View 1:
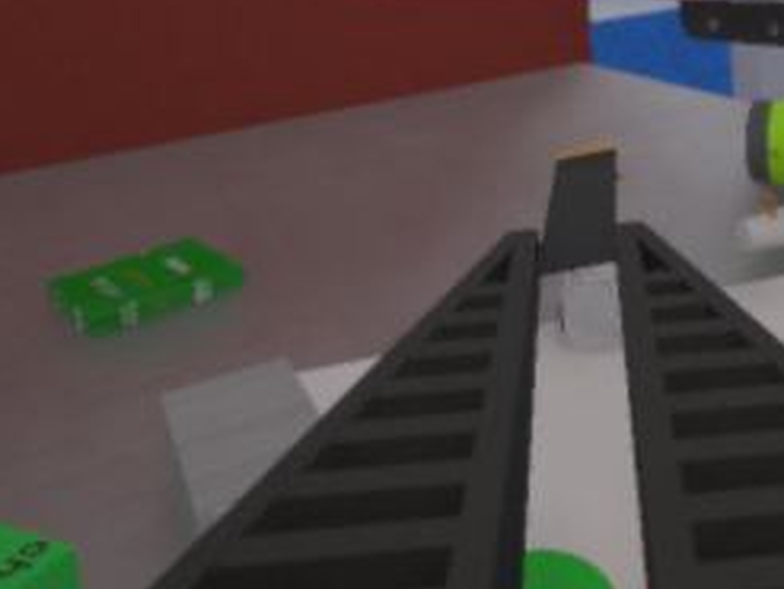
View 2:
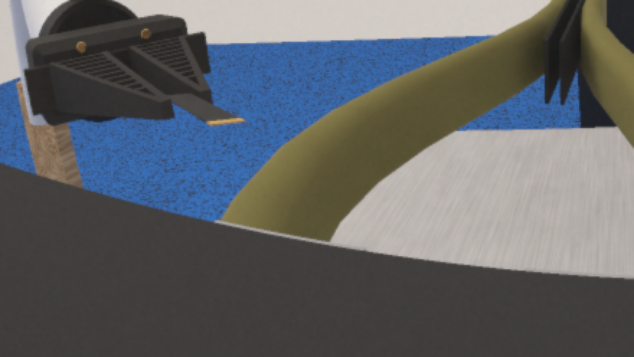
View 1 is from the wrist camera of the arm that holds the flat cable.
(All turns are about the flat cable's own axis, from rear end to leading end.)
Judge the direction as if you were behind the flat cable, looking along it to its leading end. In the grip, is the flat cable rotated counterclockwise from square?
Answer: yes

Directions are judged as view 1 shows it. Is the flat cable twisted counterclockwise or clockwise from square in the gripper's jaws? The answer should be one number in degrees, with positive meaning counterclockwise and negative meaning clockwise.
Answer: 8.1

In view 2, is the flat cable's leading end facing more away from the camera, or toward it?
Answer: toward

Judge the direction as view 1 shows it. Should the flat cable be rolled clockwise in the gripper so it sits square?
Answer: yes

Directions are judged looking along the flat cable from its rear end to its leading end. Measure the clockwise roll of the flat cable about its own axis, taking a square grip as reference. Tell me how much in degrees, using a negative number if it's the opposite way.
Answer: -8.1

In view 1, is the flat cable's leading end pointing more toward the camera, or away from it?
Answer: away
